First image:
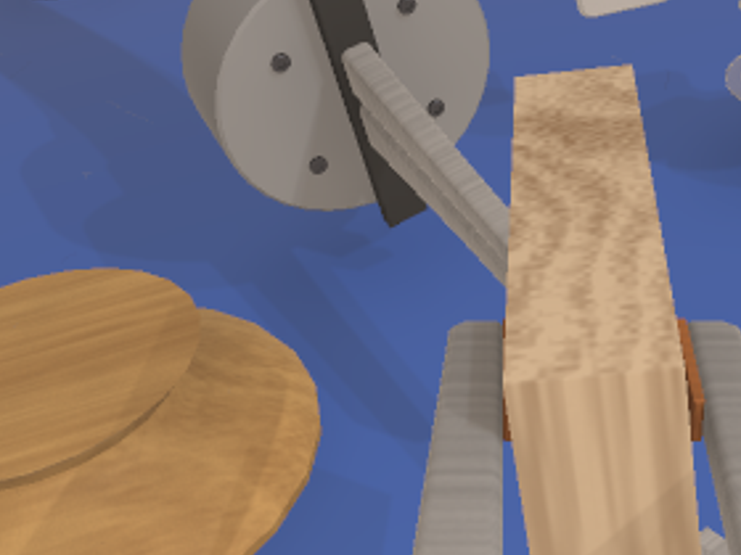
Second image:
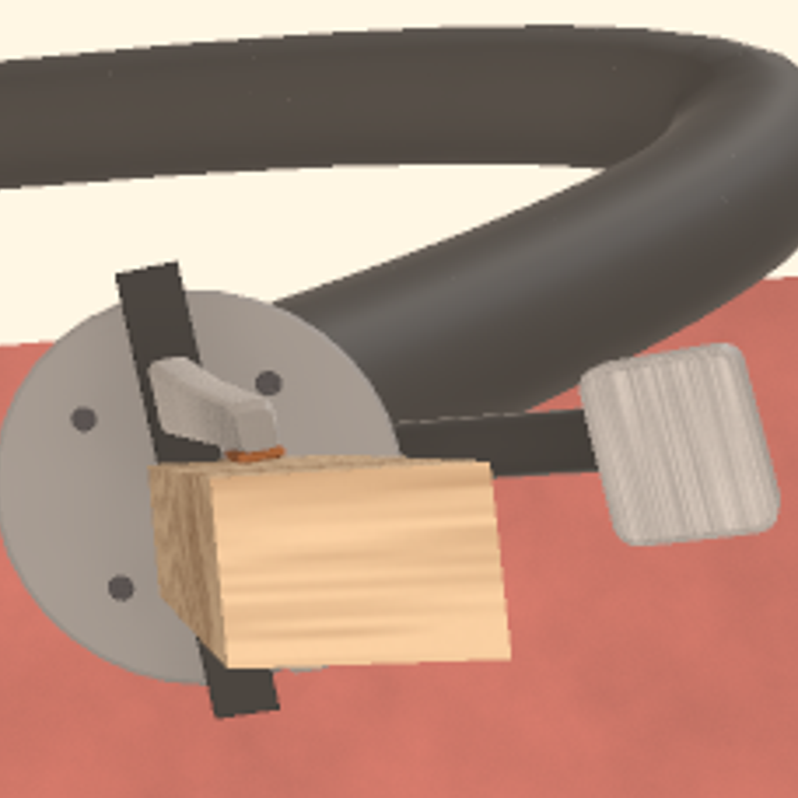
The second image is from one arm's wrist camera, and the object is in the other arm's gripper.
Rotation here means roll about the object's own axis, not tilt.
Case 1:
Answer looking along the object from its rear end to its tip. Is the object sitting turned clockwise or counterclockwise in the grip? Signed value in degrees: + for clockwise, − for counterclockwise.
-7
